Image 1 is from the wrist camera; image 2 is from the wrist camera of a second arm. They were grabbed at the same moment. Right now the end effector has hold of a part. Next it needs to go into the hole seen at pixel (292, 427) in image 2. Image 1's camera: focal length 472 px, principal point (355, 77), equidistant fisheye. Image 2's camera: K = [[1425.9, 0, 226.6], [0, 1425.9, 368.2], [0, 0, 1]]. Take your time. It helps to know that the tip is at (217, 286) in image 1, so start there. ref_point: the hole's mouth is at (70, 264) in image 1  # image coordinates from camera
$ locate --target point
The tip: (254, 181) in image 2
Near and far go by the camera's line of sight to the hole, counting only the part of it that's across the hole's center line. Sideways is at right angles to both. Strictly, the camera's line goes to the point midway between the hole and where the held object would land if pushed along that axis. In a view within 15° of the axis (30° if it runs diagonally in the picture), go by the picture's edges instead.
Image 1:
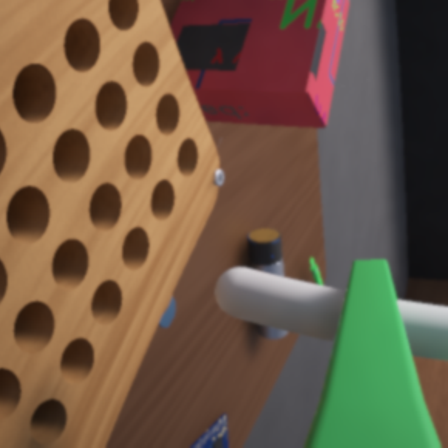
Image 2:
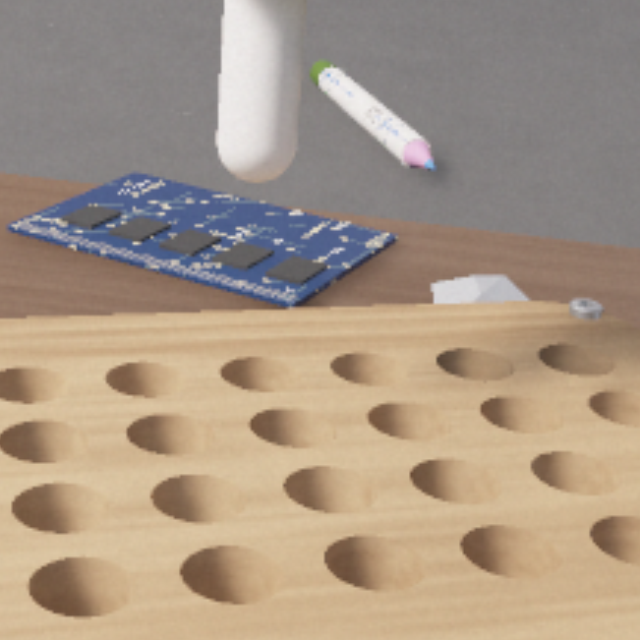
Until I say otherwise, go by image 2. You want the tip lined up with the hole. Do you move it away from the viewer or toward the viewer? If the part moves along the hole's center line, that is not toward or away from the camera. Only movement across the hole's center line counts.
toward

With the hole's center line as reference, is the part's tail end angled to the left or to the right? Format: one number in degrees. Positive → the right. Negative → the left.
-1

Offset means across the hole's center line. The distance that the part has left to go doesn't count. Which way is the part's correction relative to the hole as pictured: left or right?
Right

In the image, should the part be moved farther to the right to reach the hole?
Yes

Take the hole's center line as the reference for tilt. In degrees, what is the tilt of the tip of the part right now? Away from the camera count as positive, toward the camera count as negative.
-7°

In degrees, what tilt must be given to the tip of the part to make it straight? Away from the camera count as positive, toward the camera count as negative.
+7°

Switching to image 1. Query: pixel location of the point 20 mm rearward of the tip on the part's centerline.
(337, 315)

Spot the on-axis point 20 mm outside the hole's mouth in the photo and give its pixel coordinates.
(157, 291)

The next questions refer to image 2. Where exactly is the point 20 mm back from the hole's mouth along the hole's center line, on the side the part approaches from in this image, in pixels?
(308, 258)

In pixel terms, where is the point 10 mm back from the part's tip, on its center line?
(260, 84)

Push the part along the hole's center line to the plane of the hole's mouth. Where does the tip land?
(236, 412)

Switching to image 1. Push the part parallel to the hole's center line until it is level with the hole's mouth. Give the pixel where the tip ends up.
(95, 254)
